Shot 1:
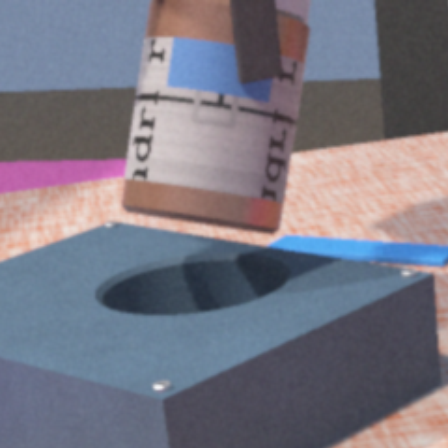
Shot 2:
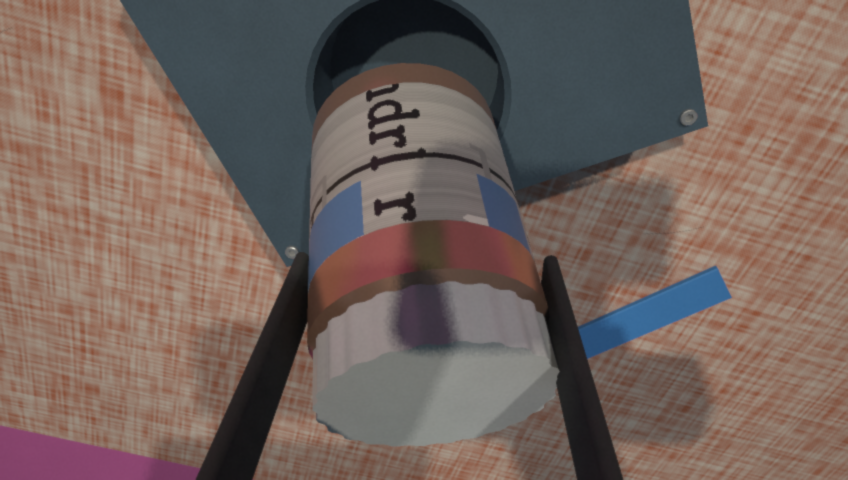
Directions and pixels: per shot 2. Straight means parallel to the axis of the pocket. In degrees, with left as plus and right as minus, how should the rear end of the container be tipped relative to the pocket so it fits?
+13°
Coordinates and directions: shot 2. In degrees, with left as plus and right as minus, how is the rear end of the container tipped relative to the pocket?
-13°
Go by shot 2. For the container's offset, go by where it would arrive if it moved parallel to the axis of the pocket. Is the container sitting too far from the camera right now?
Yes
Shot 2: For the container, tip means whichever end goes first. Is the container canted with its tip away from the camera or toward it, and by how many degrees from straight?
Tip toward the camera, 18°
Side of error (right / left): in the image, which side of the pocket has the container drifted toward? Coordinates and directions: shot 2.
Right
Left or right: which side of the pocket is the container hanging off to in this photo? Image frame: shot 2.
right
